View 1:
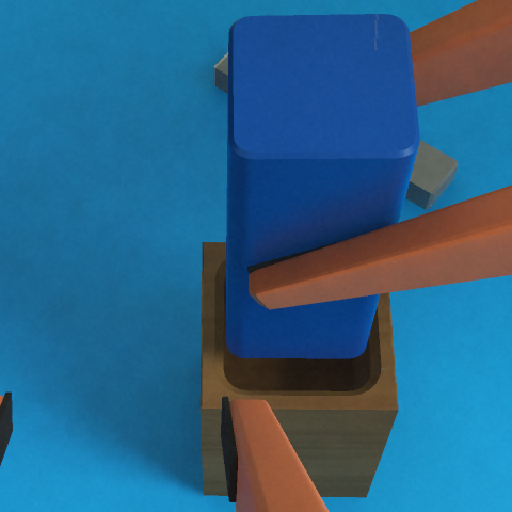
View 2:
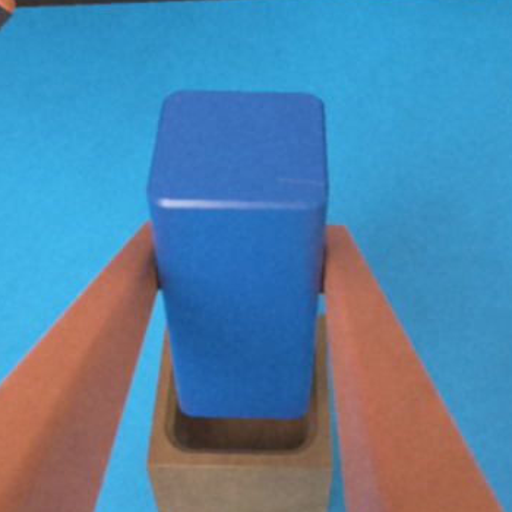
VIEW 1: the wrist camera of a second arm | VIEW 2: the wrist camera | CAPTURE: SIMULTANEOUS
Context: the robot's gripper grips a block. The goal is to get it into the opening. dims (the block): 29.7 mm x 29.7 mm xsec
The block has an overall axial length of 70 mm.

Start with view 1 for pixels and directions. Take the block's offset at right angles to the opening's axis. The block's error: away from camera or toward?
Away from the camera.

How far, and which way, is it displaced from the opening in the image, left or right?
1.0 mm left

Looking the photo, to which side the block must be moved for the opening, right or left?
Right

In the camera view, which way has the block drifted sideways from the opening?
To the left
